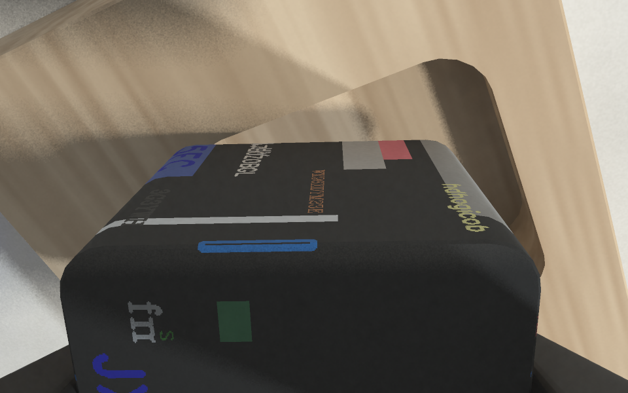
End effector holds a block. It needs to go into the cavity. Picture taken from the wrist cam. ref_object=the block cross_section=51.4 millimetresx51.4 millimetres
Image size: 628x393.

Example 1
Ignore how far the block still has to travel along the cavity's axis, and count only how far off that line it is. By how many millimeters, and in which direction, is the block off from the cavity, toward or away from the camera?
1.0 mm away from the camera
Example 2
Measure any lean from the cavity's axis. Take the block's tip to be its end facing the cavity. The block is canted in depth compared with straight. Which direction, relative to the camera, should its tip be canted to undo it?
Toward the camera
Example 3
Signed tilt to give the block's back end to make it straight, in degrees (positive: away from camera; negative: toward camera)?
+16°
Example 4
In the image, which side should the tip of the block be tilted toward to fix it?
Right
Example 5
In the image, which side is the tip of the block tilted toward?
Left
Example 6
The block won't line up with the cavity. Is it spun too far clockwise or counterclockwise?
It's spun 22° too far clockwise.
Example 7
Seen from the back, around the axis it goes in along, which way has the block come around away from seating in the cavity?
Clockwise
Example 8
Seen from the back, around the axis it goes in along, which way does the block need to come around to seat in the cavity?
Counterclockwise
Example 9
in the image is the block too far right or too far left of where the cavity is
too far left
